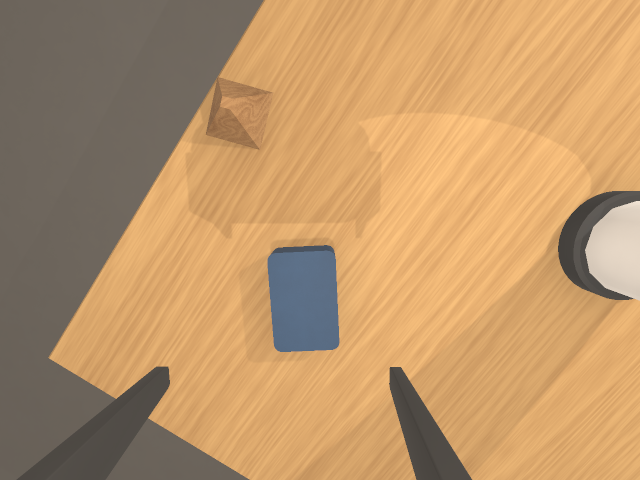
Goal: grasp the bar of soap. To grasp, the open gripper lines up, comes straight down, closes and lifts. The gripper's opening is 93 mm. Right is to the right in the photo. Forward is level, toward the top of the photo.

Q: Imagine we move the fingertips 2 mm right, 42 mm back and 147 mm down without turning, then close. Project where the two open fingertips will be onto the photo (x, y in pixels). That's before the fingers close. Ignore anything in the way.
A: (252, 323) and (356, 323)

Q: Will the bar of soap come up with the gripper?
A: Yes.

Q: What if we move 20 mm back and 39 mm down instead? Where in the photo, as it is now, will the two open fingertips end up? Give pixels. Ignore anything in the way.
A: (206, 366) and (373, 366)

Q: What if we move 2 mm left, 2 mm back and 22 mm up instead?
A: (135, 416) and (396, 418)
